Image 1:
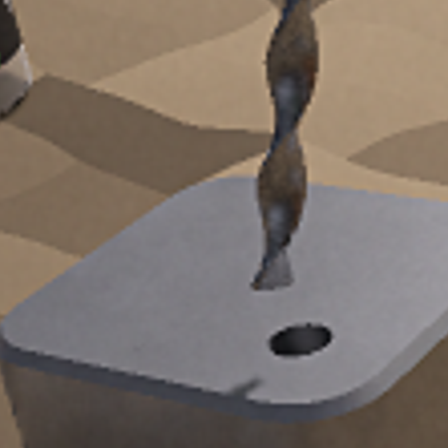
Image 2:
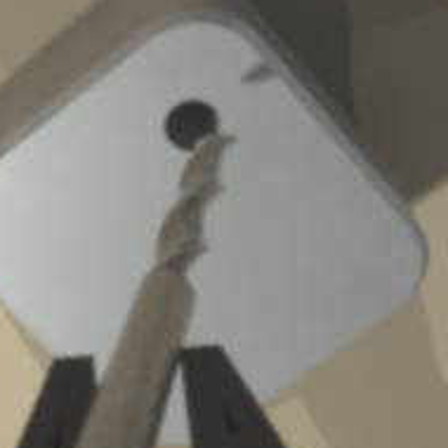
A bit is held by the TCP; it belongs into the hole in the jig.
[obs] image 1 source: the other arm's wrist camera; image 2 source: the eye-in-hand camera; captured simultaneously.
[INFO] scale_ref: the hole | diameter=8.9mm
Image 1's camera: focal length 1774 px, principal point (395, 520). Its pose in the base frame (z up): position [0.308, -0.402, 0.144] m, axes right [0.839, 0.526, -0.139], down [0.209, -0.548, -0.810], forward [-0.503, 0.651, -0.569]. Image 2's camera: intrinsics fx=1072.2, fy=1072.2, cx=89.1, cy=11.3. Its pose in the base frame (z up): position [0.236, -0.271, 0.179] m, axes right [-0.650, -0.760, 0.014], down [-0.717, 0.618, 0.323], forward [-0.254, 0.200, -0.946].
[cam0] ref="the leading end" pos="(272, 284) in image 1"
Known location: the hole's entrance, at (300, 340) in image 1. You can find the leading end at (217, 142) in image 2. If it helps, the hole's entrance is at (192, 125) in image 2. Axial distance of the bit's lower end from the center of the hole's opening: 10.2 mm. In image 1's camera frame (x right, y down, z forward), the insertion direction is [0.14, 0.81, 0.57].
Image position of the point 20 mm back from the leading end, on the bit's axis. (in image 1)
(285, 139)

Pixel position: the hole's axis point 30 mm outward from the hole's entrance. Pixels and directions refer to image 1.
(259, 133)

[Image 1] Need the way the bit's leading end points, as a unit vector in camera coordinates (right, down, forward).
[-0.12, 0.83, 0.54]

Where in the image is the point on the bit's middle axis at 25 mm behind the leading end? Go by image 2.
(191, 221)

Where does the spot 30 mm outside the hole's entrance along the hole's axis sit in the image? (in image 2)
(216, 224)

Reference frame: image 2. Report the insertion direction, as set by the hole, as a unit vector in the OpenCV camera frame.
[-0.01, -0.32, 0.95]

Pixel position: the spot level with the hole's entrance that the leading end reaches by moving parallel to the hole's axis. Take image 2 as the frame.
(209, 113)

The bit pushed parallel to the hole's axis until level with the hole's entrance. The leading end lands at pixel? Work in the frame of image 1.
(286, 351)

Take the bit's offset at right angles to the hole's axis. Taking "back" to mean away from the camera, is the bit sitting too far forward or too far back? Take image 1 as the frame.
too far forward

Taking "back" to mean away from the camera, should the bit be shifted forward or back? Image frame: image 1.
back

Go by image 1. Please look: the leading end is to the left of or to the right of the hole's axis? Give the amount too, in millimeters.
2.1 mm left

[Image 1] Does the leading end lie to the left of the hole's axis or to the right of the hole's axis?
Left

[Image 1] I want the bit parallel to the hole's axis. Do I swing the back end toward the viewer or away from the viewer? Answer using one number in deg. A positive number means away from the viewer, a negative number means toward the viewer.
0

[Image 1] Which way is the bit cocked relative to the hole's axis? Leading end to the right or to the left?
Left

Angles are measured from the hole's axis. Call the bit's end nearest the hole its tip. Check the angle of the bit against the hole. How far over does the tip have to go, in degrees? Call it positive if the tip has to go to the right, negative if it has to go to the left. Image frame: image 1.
+15°

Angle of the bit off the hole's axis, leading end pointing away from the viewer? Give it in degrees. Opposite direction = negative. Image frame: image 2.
6

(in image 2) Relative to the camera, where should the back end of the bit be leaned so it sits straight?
Away from the camera

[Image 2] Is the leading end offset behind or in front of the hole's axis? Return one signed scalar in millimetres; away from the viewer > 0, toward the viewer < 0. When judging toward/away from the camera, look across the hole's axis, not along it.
-1.3

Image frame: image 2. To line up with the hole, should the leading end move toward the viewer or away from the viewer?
Away
